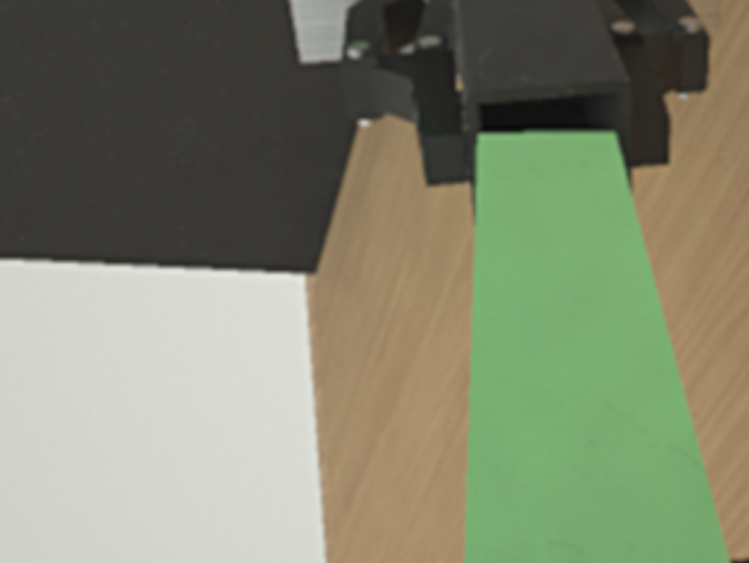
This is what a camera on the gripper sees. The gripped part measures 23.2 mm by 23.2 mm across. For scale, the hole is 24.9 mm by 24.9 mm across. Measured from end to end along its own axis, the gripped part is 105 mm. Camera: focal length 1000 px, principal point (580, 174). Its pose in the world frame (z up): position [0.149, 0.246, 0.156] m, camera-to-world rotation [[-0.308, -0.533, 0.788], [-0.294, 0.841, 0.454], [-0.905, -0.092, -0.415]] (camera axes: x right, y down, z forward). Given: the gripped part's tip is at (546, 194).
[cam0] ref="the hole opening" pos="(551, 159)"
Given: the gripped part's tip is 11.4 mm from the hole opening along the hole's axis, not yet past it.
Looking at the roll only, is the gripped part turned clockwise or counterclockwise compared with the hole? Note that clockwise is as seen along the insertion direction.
Clockwise
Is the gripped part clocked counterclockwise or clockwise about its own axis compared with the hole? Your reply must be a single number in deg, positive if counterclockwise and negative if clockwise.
-3
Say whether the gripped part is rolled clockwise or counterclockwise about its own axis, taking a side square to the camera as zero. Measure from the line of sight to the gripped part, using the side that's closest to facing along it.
Clockwise
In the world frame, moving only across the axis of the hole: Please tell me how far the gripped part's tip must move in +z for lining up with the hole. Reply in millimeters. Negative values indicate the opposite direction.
-2.1
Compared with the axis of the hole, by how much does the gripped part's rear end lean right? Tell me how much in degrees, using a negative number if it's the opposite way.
-3
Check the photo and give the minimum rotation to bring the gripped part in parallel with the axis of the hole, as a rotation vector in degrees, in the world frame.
[-1, -5, -3]
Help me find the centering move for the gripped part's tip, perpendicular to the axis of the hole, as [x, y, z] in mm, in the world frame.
[-0.4, -0.9, -2.1]
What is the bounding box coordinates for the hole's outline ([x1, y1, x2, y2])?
[479, 93, 618, 222]
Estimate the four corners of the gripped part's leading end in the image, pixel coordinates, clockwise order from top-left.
(478, 133), (614, 132), (609, 250), (480, 252)
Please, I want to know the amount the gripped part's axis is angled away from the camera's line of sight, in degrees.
28°
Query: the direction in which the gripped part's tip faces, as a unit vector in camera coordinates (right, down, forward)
[-0.08, -0.44, 0.89]
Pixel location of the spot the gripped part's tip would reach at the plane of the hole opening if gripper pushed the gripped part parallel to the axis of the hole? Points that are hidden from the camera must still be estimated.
(538, 161)
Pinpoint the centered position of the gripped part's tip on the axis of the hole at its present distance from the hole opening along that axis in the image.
(559, 192)
